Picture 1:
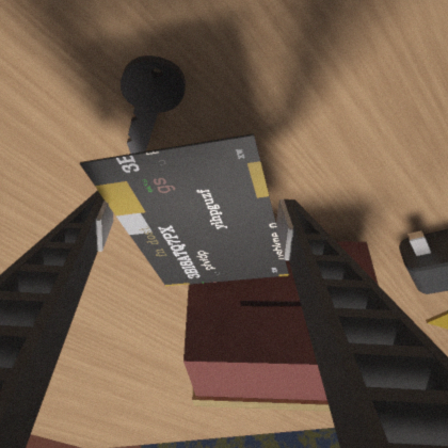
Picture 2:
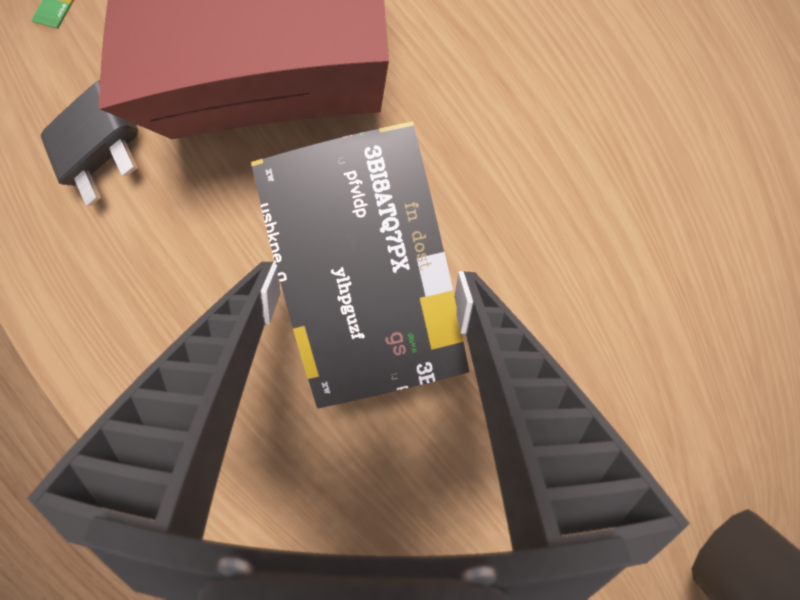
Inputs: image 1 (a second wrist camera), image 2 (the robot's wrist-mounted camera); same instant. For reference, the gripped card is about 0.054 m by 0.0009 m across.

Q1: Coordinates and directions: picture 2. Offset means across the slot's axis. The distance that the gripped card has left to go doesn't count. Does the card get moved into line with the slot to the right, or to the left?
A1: left

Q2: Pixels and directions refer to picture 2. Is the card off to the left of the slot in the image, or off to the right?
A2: It's off to the right.

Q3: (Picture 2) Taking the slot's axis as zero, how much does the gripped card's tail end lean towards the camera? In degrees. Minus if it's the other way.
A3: 3

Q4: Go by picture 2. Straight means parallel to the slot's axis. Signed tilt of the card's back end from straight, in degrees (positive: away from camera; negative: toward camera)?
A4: -3°

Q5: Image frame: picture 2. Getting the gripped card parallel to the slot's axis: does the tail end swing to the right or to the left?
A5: Left

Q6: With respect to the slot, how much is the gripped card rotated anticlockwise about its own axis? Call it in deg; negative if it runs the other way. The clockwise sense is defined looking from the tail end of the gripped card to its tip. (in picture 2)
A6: 1
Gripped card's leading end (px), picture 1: (225, 280)
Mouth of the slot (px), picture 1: (304, 303)
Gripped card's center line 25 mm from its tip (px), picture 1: (211, 251)
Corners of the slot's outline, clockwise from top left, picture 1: (240, 300), (369, 301), (370, 307), (241, 306)
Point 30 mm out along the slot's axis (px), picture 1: (309, 270)
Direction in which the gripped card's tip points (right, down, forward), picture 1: [0.27, 0.69, 0.67]
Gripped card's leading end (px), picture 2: (330, 139)
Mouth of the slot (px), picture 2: (225, 106)
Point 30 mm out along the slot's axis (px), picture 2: (229, 195)
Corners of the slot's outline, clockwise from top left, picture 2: (148, 120), (307, 93), (308, 95), (151, 121)
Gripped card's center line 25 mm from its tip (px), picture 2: (348, 214)
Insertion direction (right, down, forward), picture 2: [-0.07, -0.98, -0.18]
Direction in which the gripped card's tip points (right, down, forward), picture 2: [-0.23, -0.96, -0.17]
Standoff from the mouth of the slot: 15.4 mm
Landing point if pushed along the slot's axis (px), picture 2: (328, 95)
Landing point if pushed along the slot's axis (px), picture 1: (227, 296)
